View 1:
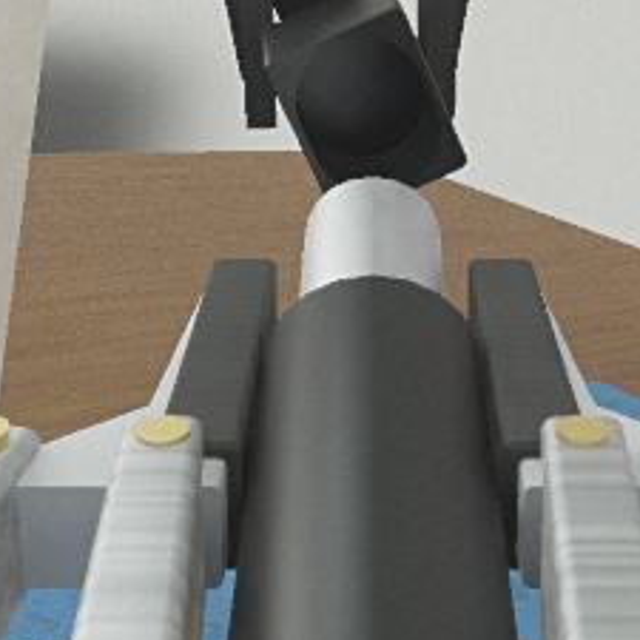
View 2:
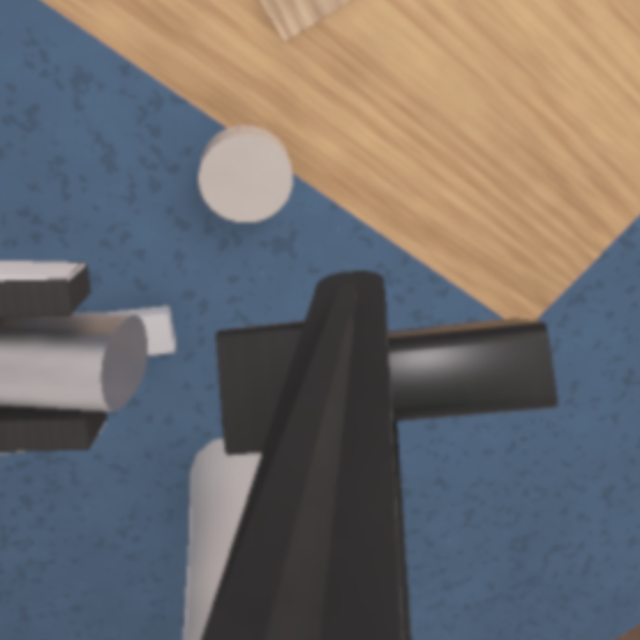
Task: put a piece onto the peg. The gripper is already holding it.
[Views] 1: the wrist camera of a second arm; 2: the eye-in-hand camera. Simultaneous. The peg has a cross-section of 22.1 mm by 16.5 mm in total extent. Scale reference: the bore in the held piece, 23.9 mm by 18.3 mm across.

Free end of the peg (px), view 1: [372, 258]
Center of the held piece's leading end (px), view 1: [368, 117]
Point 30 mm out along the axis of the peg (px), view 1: [372, 156]
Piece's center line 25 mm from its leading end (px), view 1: [348, 61]
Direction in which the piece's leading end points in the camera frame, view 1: [0.13, 0.35, -0.93]
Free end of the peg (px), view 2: [126, 361]
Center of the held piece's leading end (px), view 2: [240, 384]
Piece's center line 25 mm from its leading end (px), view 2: [374, 371]
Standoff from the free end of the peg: 26 mm
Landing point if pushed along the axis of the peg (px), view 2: [108, 378]
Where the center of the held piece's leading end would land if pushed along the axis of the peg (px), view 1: [368, 200]
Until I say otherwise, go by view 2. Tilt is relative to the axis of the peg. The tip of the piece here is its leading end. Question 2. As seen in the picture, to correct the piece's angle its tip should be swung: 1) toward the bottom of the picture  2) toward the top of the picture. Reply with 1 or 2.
2
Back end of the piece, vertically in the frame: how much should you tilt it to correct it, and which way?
7.6°, down
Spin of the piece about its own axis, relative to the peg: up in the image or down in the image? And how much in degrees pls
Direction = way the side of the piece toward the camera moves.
22.6 deg up
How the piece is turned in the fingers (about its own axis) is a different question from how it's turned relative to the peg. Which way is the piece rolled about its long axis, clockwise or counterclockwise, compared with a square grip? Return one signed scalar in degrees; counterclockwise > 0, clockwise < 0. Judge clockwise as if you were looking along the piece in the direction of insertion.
-22.6
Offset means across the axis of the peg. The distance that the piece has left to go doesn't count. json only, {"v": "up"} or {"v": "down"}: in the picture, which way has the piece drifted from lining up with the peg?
{"v": "down"}
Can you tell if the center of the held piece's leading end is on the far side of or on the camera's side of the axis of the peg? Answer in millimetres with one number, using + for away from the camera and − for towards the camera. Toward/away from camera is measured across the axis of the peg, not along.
-7
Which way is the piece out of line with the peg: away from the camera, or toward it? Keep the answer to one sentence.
It is out of line toward the camera.
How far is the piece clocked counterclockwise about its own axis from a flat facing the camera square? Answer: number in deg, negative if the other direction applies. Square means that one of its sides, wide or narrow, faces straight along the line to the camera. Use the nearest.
5.1
